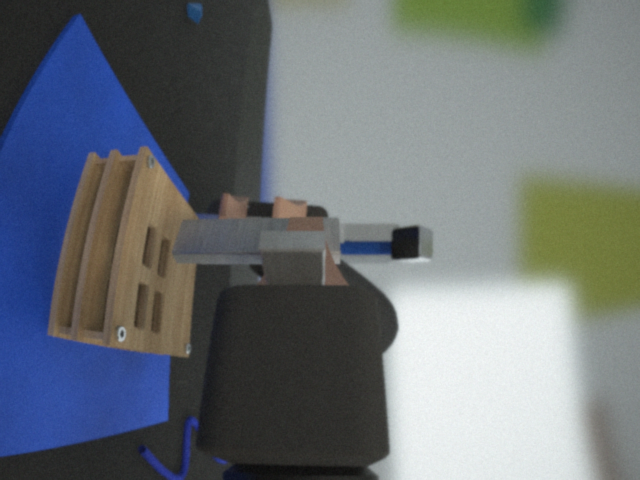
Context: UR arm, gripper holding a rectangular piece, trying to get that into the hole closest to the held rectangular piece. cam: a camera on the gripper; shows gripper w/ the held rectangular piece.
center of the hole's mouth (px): (150, 244)
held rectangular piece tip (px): (180, 241)
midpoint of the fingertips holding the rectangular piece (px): (306, 228)
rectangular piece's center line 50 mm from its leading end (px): (284, 240)
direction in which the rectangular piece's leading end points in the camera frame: [-1.00, 0.01, 0.01]
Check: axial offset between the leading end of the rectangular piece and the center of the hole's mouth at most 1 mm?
no
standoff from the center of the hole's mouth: 17.0 mm
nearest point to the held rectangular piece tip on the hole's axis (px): (180, 244)
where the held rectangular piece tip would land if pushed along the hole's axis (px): (149, 241)
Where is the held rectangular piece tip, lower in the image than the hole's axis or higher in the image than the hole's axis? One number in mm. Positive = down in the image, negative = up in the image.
-1.8
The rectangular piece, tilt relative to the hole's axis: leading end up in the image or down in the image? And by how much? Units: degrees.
0°
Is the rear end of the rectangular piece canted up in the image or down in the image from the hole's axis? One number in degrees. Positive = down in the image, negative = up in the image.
0
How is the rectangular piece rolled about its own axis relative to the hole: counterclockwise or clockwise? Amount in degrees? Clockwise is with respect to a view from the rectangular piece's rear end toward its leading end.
clockwise, 20°
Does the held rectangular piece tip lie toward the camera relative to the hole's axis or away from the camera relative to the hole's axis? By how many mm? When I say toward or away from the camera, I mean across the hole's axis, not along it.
toward, 1.0 mm
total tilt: 1°
